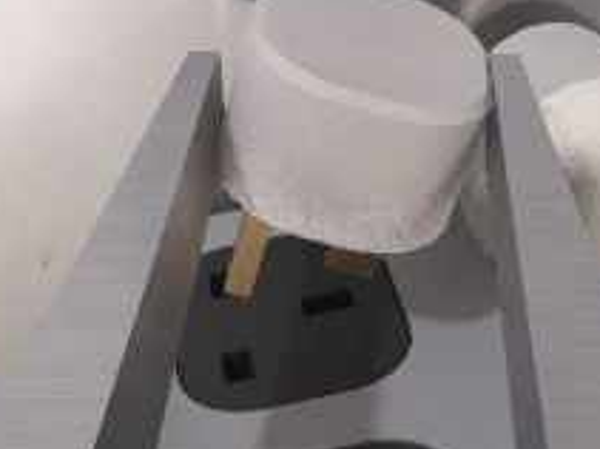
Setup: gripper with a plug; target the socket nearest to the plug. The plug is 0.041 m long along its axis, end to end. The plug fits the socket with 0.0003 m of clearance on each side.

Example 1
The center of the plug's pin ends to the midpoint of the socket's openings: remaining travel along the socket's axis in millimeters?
15.5 mm
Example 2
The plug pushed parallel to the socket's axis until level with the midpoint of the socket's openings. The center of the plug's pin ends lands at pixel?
[314, 331]
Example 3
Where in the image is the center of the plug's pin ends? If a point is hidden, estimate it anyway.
[303, 256]
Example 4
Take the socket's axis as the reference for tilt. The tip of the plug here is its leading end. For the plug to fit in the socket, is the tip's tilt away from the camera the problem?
Yes
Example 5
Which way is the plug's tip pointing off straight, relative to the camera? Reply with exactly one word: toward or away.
away
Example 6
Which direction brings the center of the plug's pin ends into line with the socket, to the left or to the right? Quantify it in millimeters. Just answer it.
Left, 4.3 mm
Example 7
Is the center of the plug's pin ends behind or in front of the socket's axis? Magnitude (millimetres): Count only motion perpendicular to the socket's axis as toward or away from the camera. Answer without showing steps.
In front, 6.4 mm
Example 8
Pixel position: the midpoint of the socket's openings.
[285, 311]
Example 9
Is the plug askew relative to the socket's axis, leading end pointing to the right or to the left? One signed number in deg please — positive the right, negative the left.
-21
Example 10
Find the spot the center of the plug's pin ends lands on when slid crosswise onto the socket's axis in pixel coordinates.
[274, 237]
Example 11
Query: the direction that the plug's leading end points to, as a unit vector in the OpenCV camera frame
[-0.27, 0.86, 0.44]
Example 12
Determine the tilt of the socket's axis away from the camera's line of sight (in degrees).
51 degrees
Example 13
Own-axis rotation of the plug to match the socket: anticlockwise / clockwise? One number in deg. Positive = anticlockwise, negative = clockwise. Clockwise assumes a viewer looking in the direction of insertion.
14
